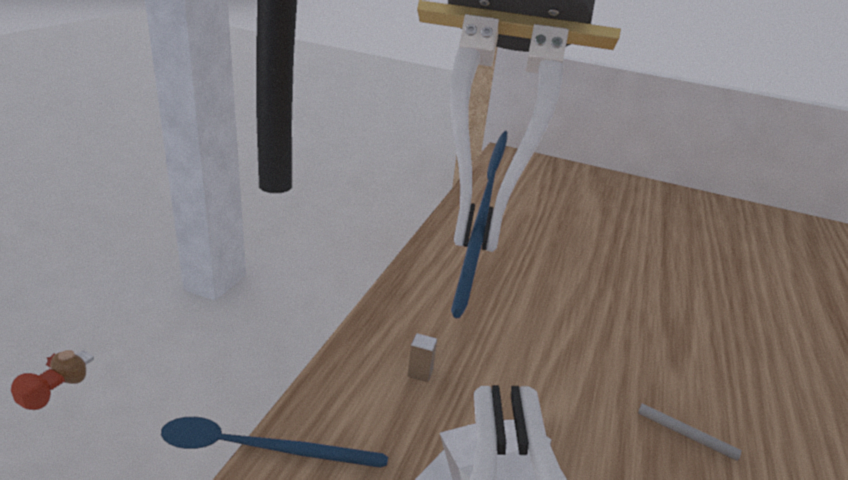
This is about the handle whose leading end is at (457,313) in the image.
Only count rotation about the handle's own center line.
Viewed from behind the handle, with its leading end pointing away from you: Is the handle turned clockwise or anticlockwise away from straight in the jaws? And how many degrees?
Anticlockwise, 13.2°
